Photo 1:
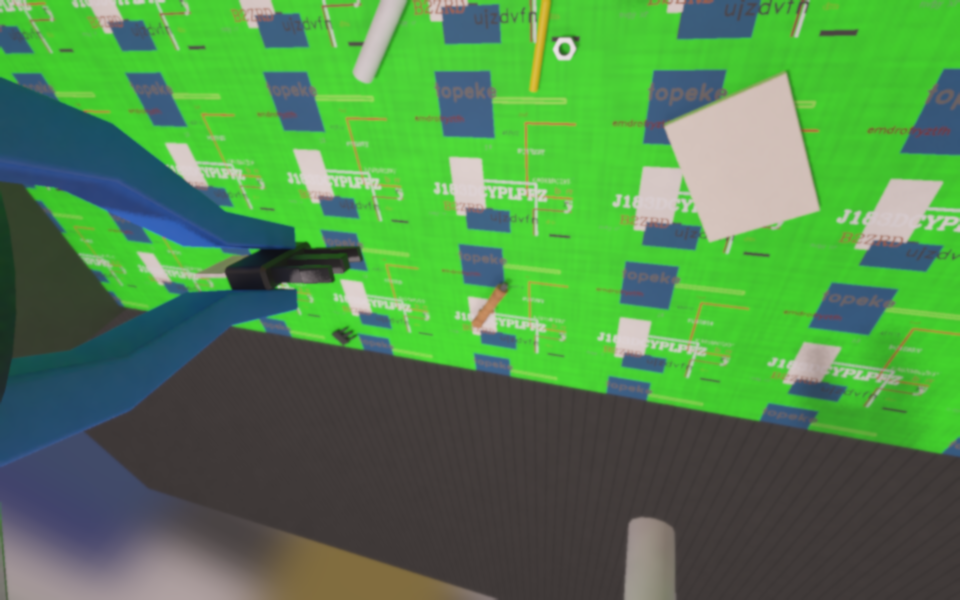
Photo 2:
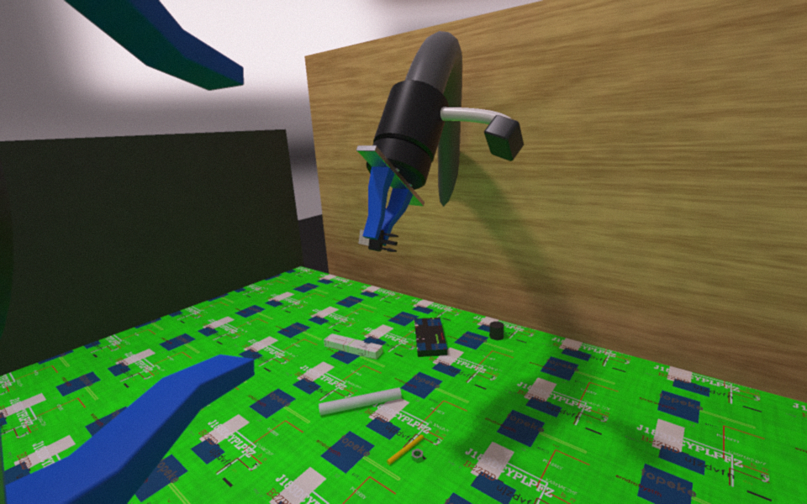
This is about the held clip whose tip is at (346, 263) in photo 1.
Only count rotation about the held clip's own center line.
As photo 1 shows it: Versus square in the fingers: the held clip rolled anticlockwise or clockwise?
anticlockwise
